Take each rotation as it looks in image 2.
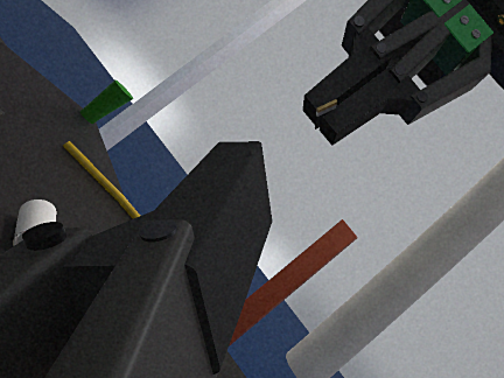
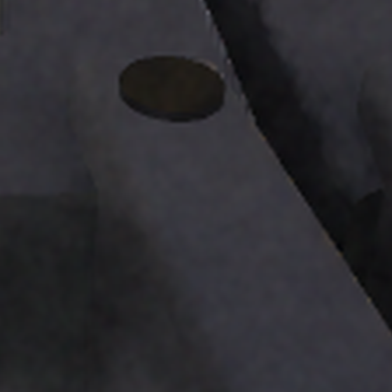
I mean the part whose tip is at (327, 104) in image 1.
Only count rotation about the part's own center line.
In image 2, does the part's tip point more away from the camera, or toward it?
Away
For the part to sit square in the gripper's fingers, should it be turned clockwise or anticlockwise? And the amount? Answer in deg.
Clockwise, 12.7 degrees
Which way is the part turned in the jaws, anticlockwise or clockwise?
Anticlockwise
